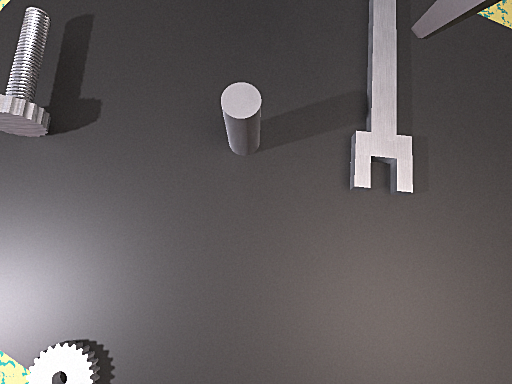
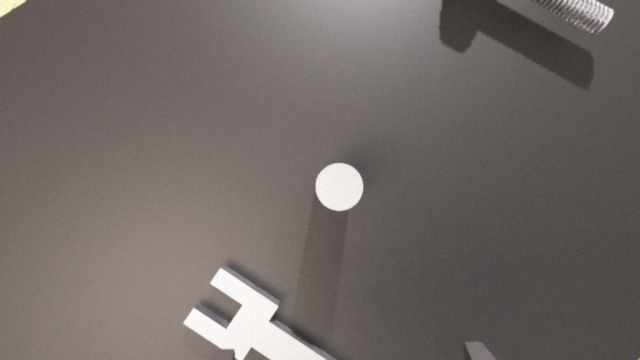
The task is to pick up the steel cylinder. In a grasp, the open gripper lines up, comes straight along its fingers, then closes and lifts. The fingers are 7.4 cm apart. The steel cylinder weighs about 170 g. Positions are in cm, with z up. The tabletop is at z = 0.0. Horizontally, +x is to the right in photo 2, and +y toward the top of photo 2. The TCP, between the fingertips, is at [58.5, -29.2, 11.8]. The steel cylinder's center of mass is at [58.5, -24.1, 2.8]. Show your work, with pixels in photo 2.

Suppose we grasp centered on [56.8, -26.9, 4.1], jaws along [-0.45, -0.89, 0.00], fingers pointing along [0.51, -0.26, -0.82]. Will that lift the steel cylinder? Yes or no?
Open fingertips: [270, 304] and [336, 175]
Their height above the table: 4.1 cm
Way in: a finger hits the steel cylinder at [325, 168].
Answer: No
